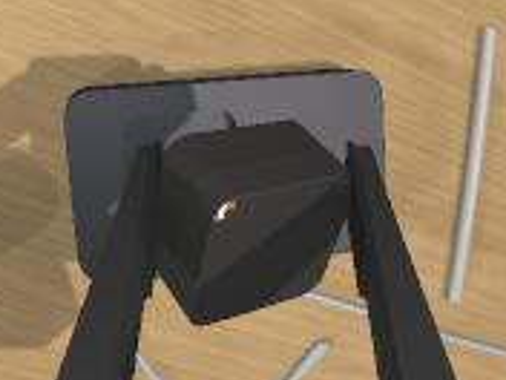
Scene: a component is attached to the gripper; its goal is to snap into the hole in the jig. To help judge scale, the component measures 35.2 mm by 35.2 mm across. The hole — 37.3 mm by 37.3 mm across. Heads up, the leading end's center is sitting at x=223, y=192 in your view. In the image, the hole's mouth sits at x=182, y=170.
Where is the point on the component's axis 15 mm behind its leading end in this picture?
x=259, y=235
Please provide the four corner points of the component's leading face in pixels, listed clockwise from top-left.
x=165, y=136, x=306, y=116, x=269, y=235, x=142, y=265
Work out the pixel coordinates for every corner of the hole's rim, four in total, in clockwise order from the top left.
x=120, y=117, x=235, y=108, x=242, y=219, x=130, y=232
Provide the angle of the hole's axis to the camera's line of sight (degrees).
13
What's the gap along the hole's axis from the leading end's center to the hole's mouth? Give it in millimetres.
Unclear when looking along the axis: about 54 to 78 mm. A look from the side would settle it.
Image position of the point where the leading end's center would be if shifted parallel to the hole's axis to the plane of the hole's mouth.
x=179, y=145
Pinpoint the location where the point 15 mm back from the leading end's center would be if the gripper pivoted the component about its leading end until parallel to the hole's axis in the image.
x=238, y=207
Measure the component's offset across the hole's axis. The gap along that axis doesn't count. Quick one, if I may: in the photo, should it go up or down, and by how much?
Down, 8.1 mm
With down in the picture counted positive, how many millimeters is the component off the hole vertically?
-8.1 mm
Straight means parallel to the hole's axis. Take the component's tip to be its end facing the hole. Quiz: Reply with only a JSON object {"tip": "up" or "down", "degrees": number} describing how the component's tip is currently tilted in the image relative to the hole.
{"tip": "up", "degrees": 27}
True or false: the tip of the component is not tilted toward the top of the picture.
False
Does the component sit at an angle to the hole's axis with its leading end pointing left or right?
left
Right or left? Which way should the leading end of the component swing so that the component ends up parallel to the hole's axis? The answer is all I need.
right
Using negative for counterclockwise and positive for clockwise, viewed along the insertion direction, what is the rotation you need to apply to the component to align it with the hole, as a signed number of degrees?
-5°
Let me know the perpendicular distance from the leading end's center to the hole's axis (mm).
8.2
